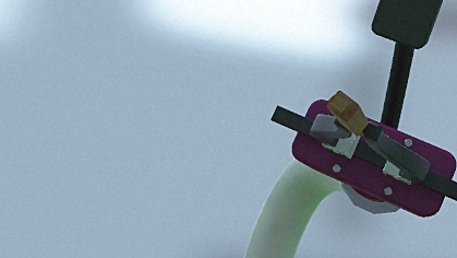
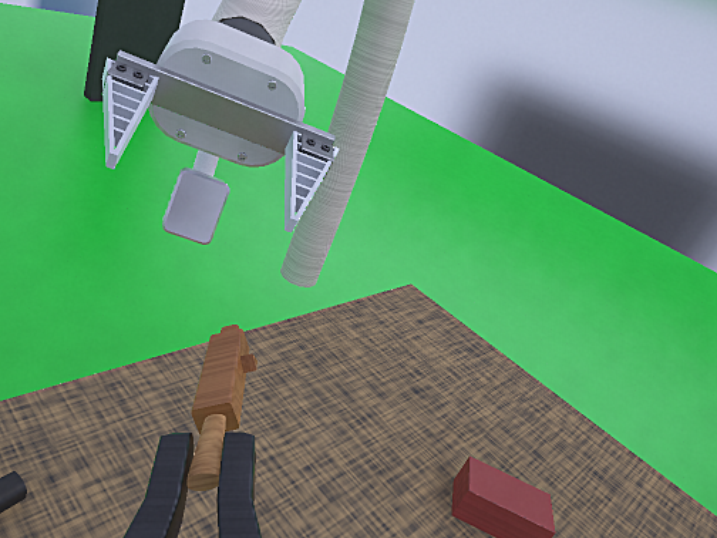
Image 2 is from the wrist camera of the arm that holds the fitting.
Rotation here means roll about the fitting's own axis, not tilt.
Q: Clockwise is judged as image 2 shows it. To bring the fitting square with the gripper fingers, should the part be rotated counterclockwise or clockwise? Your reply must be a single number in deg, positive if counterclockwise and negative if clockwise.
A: -15
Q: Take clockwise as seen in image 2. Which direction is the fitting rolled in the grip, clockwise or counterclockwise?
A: counterclockwise
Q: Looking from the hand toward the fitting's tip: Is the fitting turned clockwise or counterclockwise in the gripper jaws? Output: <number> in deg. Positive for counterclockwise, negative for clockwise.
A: 15
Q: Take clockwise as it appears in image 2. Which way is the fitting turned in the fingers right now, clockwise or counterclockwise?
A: counterclockwise
